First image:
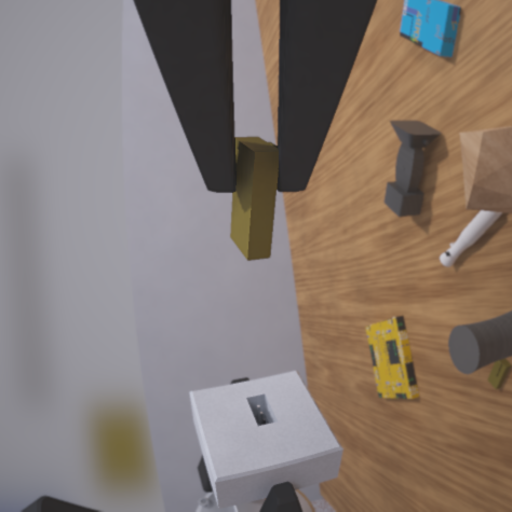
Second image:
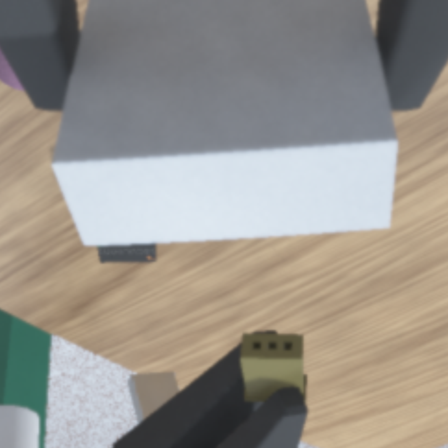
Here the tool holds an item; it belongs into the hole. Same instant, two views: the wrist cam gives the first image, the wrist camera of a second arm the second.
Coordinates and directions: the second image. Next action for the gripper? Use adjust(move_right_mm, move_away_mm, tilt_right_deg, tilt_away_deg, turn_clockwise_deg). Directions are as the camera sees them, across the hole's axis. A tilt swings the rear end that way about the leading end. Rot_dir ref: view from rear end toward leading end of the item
adjust(2.2, 3.3, 1, -4, 5)
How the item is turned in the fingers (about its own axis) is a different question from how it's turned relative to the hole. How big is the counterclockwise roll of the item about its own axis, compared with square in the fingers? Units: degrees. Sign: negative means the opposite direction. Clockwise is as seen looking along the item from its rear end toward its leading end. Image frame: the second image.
21
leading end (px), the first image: [249, 248]
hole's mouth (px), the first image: [261, 409]
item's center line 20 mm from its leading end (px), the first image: [255, 165]
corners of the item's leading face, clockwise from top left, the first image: [230, 238], [251, 236], [270, 258], [247, 261]
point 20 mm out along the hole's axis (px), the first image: [261, 362]
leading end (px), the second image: [272, 345]
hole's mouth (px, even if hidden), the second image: [263, 123]
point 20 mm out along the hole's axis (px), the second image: [271, 212]
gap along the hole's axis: 58 mm
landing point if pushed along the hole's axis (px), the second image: [248, 142]
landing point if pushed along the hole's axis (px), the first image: [252, 416]
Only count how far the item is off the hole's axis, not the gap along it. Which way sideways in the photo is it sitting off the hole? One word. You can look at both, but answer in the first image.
left
